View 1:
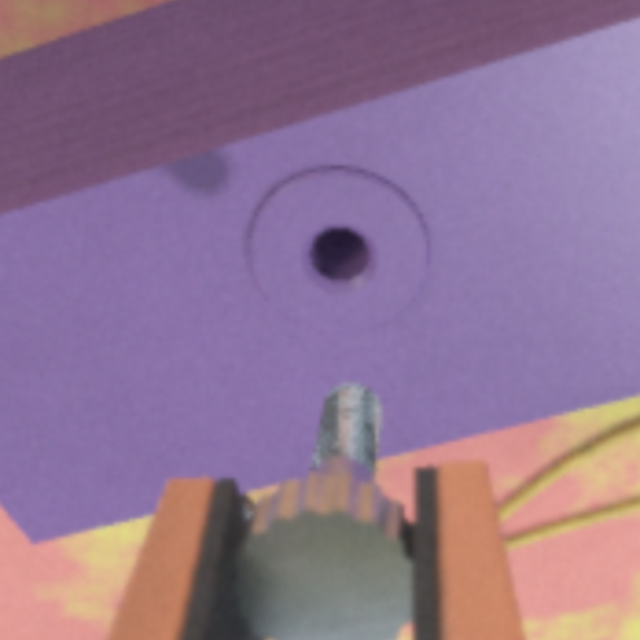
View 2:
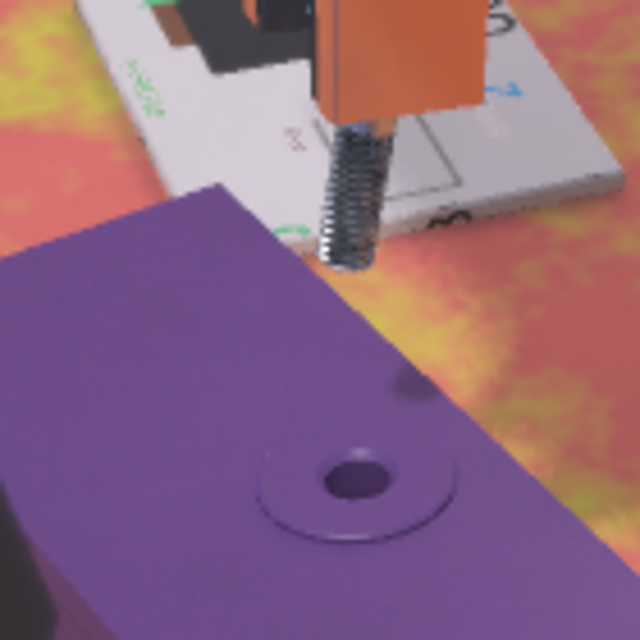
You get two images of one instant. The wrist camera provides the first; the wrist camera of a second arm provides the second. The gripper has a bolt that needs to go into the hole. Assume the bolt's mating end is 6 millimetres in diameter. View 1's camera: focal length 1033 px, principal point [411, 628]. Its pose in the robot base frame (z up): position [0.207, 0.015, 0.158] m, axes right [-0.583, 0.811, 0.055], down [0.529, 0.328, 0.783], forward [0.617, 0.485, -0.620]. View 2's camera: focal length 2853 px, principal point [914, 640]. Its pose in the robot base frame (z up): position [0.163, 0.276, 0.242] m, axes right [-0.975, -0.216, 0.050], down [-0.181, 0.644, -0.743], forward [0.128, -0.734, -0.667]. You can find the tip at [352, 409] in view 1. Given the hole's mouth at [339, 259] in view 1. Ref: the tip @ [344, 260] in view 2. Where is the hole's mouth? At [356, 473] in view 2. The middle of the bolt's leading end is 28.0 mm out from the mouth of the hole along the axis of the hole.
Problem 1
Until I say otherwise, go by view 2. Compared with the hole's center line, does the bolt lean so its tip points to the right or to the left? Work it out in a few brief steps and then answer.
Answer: Tip at [344, 260]
10 mm back along its center line: [359, 170]
If it were straight, that would be at [336, 175]
The difference has a component of 23.2 px to the right
At about 10.3 px/mm, that's 23.2 / 10.3 = 2.3 mm
Its rear end leans asin(2.3 / 10) = 13° that way, so its tip points to the left
Answer: left
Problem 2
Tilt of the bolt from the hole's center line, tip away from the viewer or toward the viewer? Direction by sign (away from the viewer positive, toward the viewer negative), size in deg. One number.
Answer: -7
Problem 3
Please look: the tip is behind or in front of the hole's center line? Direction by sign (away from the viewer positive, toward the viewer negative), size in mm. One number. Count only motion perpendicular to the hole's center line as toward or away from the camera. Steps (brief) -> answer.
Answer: View 2: tip at [344, 260], hole at [356, 473]
View 1: tip at [352, 409], hole at [339, 259]
Let g be the gap along the axis, d the offset away from view 2's camera, and s the offset to the right in view 2
s ≈ 1.0 mm
In view 2 it looks 21.4 mm out along the axis: 0.78 g + 0.62 d = 21.4
In view 1 it looks 1.0 mm across the axis (right is positive): -0.99 d + 0.16 s = 1.0
Solving: g = 28.1 mm, d = -0.8 mm
Answer: -0.8
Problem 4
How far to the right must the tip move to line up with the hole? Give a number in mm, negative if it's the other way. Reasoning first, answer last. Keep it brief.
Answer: Tip at [344, 260], hole at [356, 473]
Gap along the axis ≈ 28.0 mm
Pushed straight in, it lands at [366, 477]
Its miss has a component of 9.0 px to the right
Scale that way ≈ 9.47 px/mm
Offset = 9.0 / 9.47 = 1.0 mm
Answer: -1.0
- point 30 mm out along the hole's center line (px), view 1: [343, 429]
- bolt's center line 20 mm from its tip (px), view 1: [337, 513]
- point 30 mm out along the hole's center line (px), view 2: [332, 239]
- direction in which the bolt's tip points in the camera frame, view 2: [-0.24, 0.82, 0.52]
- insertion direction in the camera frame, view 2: [-0.05, 0.74, 0.67]
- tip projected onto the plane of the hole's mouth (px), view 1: [348, 253]
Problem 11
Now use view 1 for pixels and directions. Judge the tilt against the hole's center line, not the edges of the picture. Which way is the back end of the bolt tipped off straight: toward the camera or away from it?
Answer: The back end is tipped toward the camera.
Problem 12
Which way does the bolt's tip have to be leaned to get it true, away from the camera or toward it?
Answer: Toward
